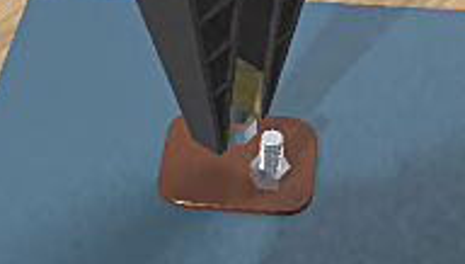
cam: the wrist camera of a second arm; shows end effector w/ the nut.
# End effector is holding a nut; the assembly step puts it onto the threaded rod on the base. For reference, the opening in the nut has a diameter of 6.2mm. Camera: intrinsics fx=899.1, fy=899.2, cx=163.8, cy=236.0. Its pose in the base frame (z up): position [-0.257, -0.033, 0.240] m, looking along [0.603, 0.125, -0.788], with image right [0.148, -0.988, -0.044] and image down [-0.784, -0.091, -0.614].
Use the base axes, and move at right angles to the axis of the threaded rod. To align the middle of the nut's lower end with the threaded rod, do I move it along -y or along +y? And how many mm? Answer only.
-y, 9.5 mm
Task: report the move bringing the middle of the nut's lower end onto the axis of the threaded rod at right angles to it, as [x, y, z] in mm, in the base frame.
[0.4, -9.5, 0.0]
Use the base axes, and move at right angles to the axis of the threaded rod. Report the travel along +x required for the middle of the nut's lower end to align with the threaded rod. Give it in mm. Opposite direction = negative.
0.4
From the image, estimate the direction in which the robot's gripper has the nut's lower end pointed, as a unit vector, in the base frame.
[0.00, -0.05, -1.00]
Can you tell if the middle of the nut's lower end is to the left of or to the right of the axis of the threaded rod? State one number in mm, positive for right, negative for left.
-9.5
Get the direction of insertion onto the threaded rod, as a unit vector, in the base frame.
[0.00, 0.00, -1.00]
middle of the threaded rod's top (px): [271, 137]
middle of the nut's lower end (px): [236, 131]
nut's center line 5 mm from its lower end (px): [235, 118]
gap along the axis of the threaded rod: 1.5 mm
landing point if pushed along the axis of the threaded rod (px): [235, 135]
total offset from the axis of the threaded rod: 9.5 mm
